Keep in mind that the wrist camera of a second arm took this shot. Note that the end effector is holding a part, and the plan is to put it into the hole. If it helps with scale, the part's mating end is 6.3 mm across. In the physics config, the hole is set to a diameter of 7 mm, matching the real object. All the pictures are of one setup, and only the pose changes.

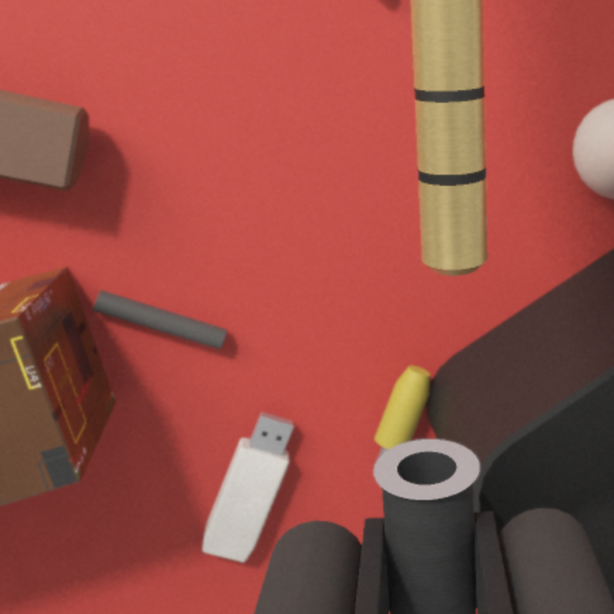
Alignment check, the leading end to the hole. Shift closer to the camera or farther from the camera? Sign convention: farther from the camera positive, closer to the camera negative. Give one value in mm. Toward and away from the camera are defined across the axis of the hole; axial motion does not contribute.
+8.7

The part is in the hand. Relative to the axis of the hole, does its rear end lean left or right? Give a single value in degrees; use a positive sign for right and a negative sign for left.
0
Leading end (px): [455, 267]
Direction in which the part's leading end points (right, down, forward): [0.04, 0.95, 0.30]

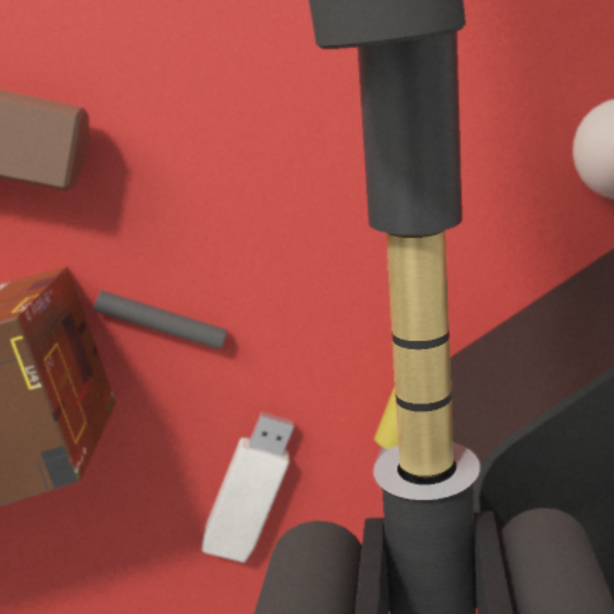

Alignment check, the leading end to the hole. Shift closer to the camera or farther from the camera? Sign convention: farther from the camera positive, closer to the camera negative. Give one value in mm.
0.0

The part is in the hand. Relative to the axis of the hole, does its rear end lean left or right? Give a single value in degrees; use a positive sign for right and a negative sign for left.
0
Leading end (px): [426, 466]
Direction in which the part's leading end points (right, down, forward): [0.04, 0.95, 0.30]

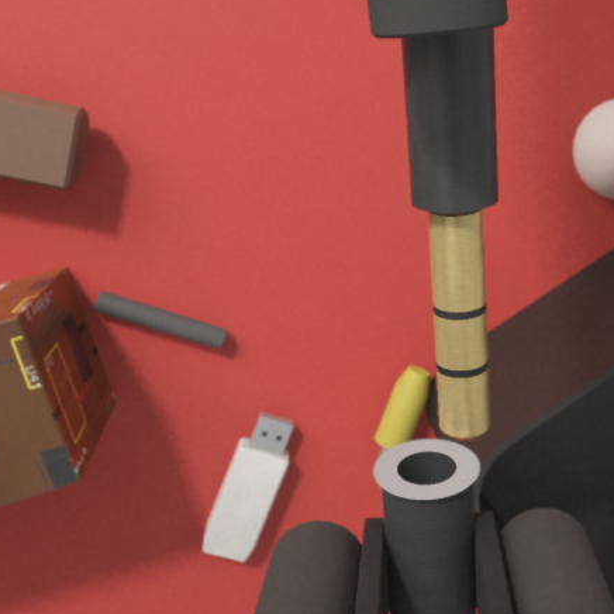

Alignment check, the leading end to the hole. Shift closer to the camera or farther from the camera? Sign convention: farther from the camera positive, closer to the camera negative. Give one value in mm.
-7.7

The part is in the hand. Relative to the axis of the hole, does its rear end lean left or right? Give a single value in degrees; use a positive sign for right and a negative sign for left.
-1
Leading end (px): [465, 430]
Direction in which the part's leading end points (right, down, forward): [0.05, 0.95, 0.31]

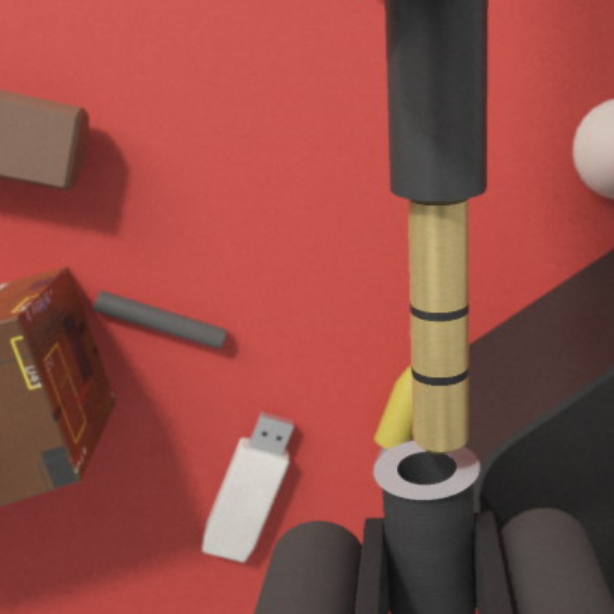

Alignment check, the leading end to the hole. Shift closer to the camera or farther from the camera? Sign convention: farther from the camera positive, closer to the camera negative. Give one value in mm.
+1.2

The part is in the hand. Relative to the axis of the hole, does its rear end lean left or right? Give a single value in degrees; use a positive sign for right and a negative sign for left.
+1
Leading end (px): [441, 443]
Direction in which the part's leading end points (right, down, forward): [0.01, 0.95, 0.30]

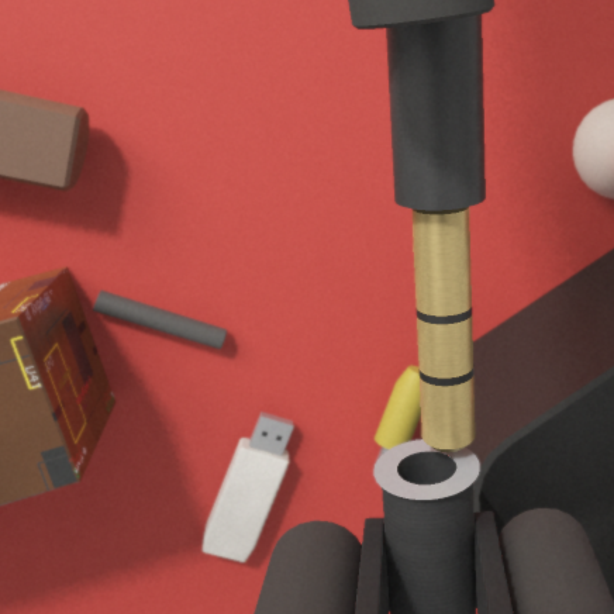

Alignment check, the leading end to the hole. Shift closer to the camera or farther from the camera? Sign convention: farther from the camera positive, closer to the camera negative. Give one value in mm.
-2.8

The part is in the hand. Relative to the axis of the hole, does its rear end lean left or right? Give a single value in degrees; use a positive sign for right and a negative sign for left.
0
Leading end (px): [448, 442]
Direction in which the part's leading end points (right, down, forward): [0.04, 0.96, 0.28]

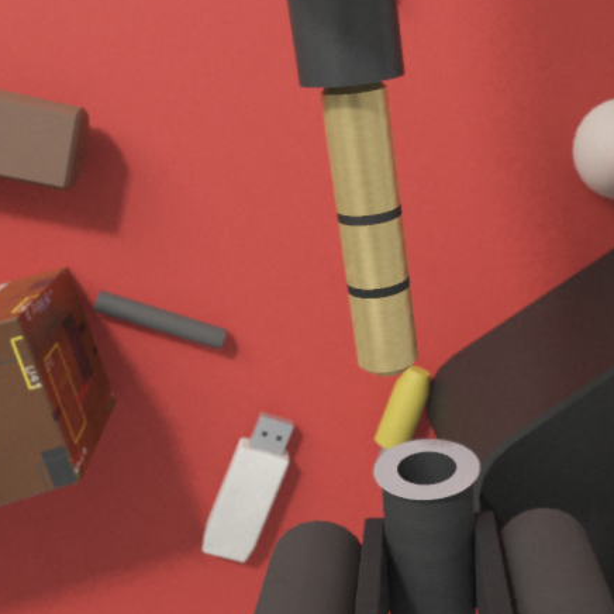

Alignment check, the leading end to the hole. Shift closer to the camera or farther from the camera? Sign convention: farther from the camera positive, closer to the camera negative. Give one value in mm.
+5.2

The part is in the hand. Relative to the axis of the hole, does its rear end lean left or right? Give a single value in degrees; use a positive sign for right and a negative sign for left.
-4
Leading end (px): [389, 366]
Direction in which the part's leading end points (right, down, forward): [0.10, 0.95, 0.29]

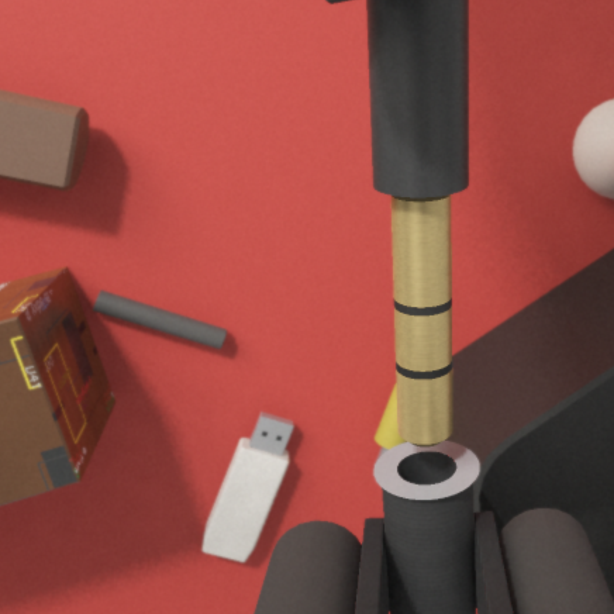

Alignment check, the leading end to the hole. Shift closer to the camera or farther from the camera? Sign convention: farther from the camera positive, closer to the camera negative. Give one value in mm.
-0.1

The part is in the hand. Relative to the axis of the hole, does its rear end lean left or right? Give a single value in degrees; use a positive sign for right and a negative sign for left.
+1
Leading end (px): [425, 436]
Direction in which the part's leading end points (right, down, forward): [0.01, 0.95, 0.31]
